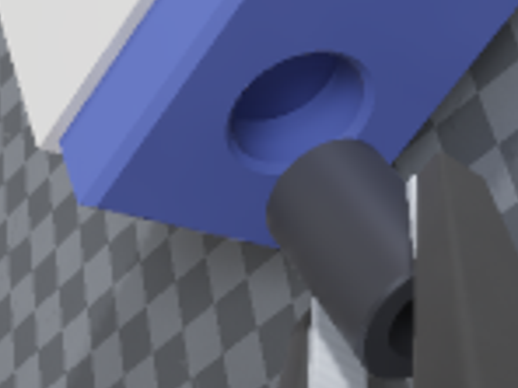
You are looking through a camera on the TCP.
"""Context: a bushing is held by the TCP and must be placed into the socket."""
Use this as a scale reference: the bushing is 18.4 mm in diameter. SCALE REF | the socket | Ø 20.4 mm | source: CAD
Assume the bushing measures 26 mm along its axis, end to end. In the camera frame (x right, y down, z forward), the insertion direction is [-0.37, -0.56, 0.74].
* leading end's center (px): (327, 196)
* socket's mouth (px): (302, 114)
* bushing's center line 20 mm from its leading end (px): (402, 290)
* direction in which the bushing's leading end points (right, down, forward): [-0.46, -0.44, 0.78]
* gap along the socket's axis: 12.8 mm
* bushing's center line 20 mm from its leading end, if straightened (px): (388, 309)
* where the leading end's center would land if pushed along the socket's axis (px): (293, 134)
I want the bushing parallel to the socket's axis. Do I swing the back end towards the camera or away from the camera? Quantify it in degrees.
away, 4°
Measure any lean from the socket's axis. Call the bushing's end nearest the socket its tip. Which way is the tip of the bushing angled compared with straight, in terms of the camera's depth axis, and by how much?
Away from the camera, 4°
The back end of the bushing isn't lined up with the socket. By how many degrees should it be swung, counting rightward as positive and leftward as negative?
-8°
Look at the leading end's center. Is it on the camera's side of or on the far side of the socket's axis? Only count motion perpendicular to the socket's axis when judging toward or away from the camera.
far side
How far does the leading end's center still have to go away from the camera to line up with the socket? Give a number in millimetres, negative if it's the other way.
-2.7
